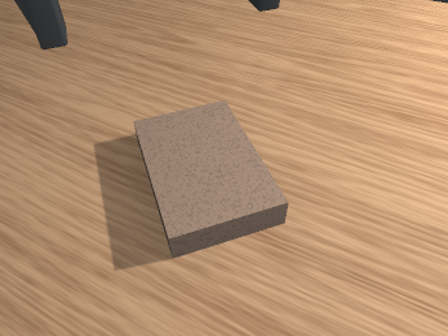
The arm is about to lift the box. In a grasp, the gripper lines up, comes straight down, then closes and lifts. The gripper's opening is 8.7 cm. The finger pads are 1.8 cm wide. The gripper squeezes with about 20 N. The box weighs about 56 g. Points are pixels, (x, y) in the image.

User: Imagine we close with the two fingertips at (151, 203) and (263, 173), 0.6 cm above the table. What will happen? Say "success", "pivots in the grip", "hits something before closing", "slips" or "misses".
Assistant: success
